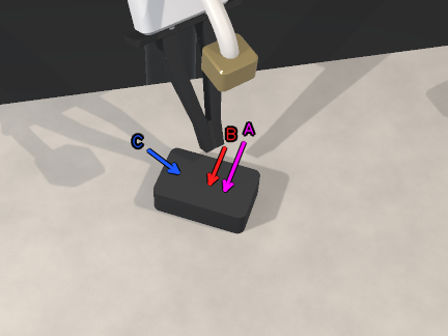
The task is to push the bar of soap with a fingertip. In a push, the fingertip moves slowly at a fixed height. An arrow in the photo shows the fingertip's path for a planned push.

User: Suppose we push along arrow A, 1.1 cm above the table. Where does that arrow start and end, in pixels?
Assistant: From (243, 142) to (225, 190)

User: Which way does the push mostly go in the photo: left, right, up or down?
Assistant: down

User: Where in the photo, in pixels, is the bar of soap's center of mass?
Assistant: (206, 190)

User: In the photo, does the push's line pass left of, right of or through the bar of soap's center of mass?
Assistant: Right of it

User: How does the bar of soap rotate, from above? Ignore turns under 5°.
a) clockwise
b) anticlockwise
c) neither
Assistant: a
